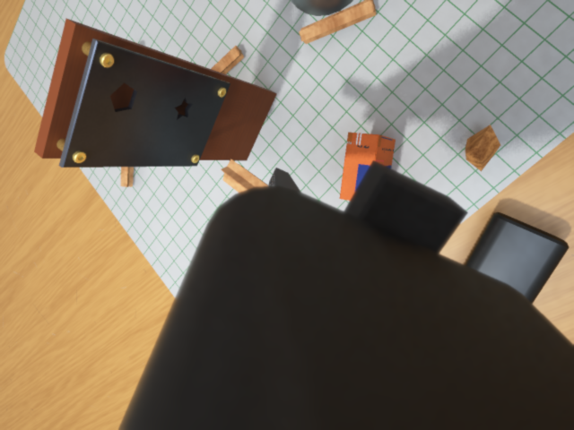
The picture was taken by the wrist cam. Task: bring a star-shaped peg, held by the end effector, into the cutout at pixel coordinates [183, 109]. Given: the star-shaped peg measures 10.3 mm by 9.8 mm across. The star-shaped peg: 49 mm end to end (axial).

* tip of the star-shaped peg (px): [228, 169]
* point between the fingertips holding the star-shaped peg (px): [271, 192]
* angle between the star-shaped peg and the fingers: 49°
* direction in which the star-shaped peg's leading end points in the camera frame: [-0.70, -0.53, 0.47]
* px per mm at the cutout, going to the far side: 1.4
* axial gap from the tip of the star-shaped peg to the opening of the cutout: 44 mm
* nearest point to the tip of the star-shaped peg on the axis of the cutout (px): [251, 152]
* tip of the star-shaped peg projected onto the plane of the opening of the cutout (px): [159, 122]
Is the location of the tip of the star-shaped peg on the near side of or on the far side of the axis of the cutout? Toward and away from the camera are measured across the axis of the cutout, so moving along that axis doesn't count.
near side
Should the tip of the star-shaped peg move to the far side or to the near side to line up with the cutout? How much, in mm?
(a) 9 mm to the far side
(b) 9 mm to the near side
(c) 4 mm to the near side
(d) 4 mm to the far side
a
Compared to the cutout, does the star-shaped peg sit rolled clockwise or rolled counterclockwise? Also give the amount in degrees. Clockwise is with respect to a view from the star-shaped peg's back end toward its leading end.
1° counterclockwise
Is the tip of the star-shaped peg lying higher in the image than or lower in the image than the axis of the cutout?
lower
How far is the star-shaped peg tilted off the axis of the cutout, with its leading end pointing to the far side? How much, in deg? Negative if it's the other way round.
10
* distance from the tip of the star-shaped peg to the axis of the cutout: 15 mm
